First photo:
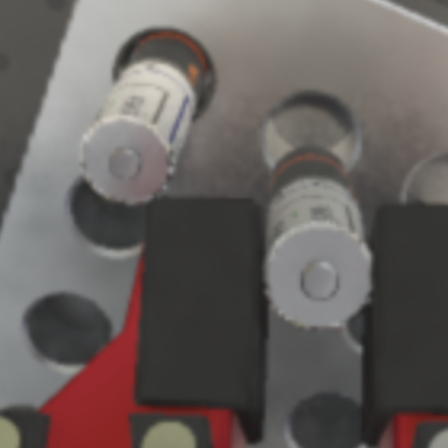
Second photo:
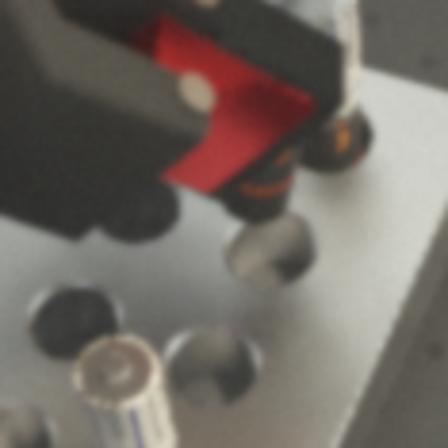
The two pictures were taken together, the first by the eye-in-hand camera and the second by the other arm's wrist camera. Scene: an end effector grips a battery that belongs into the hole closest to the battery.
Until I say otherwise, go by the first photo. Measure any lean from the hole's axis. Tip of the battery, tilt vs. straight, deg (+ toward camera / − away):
-11°

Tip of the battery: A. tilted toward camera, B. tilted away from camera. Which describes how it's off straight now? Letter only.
B

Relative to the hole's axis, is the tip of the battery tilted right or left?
left

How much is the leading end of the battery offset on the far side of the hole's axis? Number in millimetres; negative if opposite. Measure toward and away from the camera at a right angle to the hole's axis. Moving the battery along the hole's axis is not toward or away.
2

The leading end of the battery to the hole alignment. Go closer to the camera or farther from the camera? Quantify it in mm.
closer, 2 mm
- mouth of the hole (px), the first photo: [311, 139]
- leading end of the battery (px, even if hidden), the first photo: [309, 185]
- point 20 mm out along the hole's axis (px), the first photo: [308, 193]
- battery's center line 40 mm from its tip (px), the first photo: [318, 267]
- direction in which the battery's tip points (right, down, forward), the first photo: [-0.03, -0.28, 0.96]
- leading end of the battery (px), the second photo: [253, 195]
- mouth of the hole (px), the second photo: [271, 247]
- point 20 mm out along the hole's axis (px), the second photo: [261, 164]
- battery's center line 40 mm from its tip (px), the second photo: [288, 13]
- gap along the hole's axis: 13 mm
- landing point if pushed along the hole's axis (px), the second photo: [260, 248]
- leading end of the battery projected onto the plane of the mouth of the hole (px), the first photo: [311, 150]

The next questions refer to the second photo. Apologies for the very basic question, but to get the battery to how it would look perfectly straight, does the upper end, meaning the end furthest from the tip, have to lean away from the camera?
Yes

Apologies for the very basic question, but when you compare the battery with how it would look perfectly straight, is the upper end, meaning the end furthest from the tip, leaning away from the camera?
No
